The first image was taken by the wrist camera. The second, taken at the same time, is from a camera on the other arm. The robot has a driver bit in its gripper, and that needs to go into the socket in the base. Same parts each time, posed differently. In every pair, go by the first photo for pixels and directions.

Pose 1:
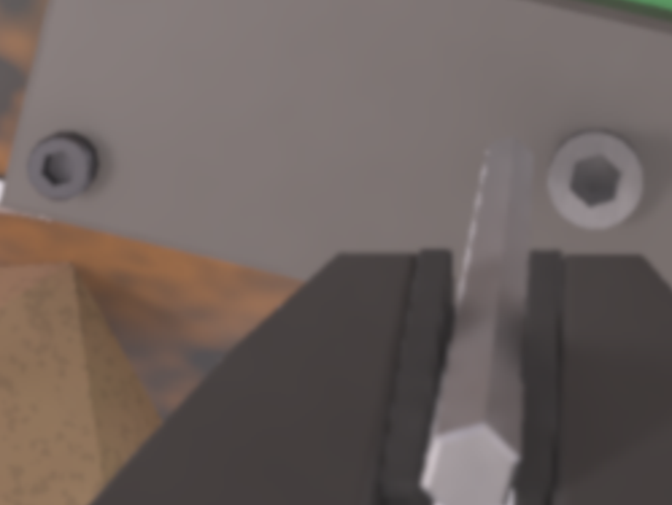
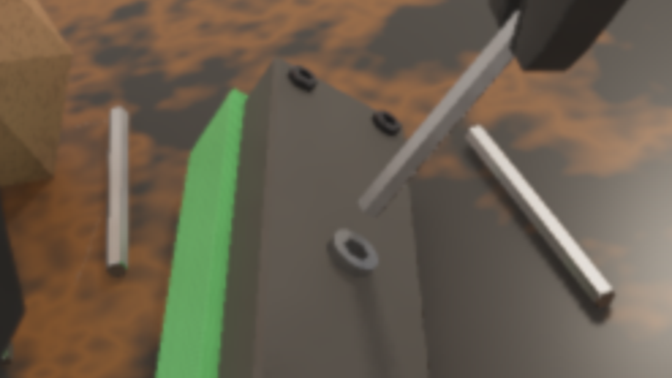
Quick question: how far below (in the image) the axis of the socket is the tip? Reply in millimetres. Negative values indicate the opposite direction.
-2.4
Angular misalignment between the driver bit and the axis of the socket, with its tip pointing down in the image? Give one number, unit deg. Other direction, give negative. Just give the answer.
-0.9
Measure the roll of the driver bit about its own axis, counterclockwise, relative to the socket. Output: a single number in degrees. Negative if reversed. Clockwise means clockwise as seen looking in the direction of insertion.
-2.1
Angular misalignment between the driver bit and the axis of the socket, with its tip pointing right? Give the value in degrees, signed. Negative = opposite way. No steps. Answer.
-3.0
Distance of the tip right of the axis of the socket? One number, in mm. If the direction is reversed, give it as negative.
-7.5
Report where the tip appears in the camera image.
(508, 160)

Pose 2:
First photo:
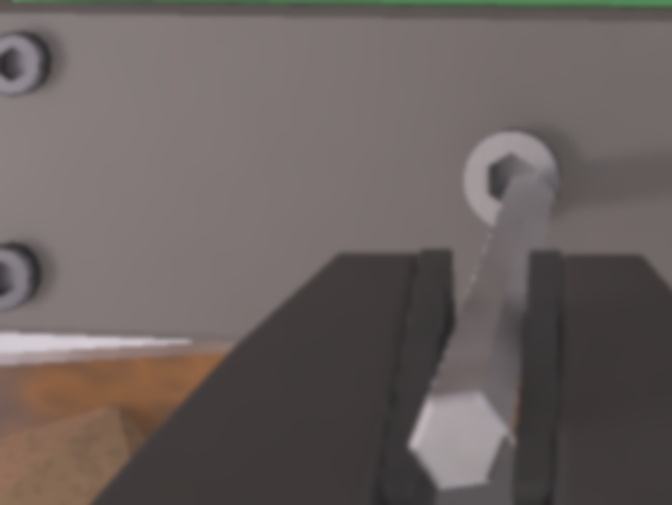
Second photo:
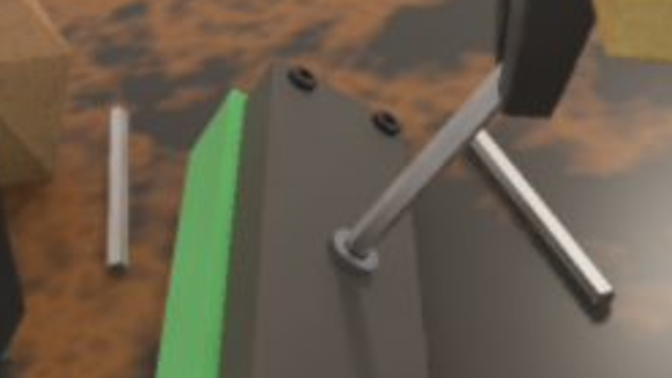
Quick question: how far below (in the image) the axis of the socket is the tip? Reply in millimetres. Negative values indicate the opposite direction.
1.1
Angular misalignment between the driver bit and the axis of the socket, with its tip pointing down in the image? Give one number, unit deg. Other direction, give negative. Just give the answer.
-0.4
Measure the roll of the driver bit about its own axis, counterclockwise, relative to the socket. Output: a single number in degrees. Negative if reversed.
-21.8
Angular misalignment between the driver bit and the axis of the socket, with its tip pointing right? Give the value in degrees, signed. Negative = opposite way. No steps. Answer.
-6.2
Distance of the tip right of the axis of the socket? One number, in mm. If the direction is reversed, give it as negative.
1.8
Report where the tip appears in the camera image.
(527, 197)
